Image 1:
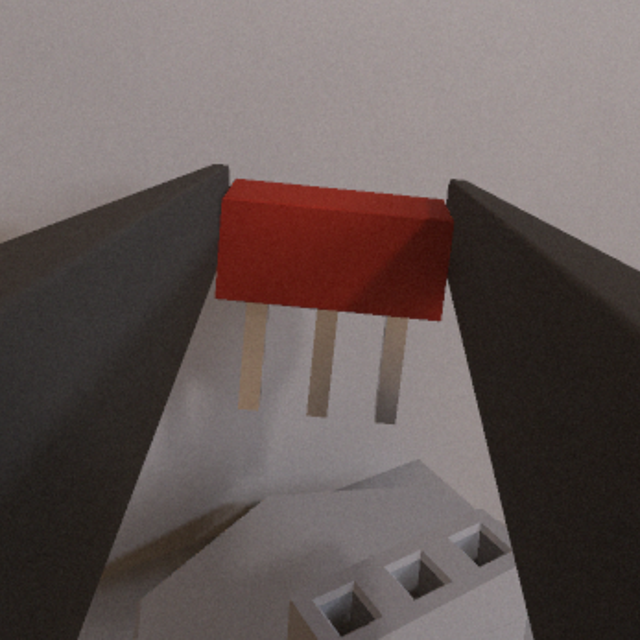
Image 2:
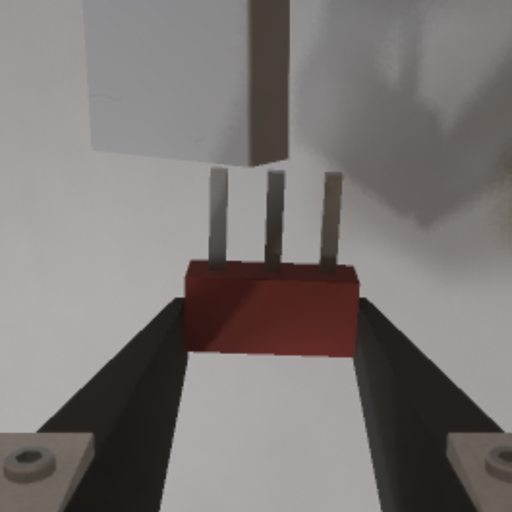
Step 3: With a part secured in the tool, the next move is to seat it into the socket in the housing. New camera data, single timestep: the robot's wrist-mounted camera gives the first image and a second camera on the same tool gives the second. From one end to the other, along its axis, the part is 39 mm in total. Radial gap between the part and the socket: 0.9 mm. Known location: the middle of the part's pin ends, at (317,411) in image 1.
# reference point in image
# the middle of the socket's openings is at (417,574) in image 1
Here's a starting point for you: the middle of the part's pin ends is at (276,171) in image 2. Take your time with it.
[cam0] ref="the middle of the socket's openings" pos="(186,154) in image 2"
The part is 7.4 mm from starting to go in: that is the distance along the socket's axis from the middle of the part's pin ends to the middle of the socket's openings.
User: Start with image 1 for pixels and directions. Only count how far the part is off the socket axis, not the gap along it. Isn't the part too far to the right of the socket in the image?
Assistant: No

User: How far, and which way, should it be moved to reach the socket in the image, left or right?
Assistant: 17.7 mm right

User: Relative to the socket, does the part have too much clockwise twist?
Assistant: Yes.

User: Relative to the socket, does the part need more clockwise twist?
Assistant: No.

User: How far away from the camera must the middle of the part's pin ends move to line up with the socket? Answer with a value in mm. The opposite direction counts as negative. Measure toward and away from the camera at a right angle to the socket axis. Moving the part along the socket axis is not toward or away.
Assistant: -26.3

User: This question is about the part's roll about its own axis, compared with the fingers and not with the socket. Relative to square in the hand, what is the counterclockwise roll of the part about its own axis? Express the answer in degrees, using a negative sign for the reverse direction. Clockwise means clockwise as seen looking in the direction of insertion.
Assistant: 0

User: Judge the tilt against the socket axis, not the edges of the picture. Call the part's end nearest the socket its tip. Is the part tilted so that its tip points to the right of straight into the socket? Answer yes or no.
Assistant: no
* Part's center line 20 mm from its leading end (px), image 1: (328,305)
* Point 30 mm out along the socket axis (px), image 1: (436,379)
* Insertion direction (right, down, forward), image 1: [-0.06, 0.98, 0.19]
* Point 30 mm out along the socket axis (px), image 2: (191,316)
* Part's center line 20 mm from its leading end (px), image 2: (272,262)
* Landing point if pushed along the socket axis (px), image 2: (276,135)
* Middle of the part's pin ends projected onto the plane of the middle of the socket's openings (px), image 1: (314,448)

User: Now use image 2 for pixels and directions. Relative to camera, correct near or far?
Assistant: Near

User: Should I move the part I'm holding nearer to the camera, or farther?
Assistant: I should move it nearer.
